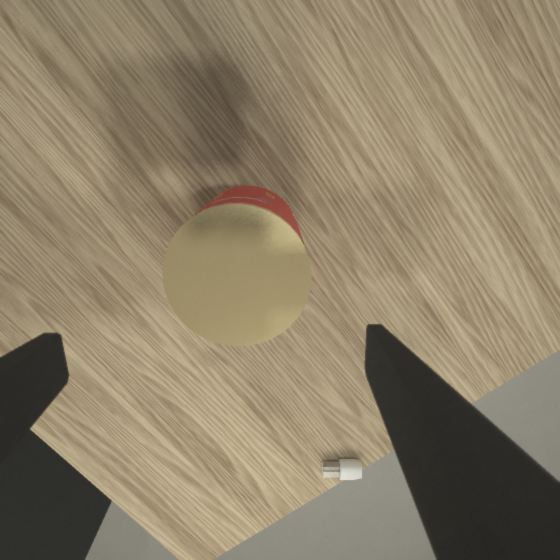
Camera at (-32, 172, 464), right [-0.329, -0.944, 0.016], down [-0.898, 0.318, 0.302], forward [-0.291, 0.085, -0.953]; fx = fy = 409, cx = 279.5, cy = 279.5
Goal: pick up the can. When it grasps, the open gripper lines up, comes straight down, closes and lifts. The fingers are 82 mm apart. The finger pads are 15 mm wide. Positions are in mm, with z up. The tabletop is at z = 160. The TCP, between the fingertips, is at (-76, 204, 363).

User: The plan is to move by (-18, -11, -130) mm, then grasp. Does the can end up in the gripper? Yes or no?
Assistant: No

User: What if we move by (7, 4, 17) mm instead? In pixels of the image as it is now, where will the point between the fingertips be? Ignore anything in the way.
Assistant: (180, 364)

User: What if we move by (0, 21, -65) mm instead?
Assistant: (190, 295)

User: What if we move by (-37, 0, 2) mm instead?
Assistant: (261, 460)

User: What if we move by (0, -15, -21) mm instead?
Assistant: (268, 306)
